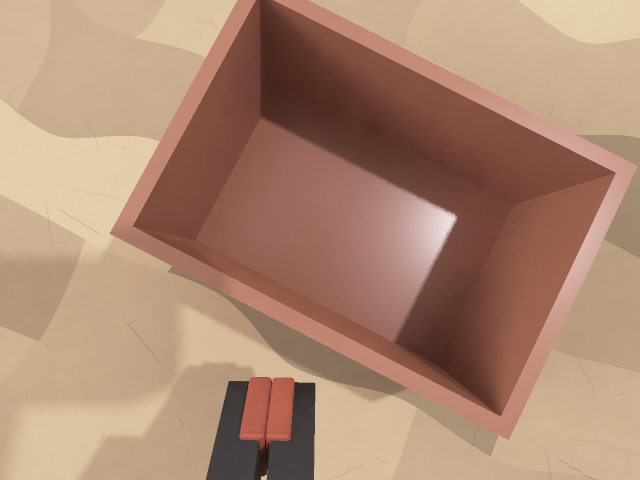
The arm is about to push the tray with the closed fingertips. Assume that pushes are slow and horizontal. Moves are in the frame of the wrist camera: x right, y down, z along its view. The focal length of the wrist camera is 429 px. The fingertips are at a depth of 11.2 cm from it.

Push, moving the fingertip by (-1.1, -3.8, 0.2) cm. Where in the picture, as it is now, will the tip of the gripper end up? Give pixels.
(234, 251)

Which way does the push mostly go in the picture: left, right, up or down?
up

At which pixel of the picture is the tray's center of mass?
(361, 215)

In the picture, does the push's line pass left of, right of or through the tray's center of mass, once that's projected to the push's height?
Left of it

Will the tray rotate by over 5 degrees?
Yes.
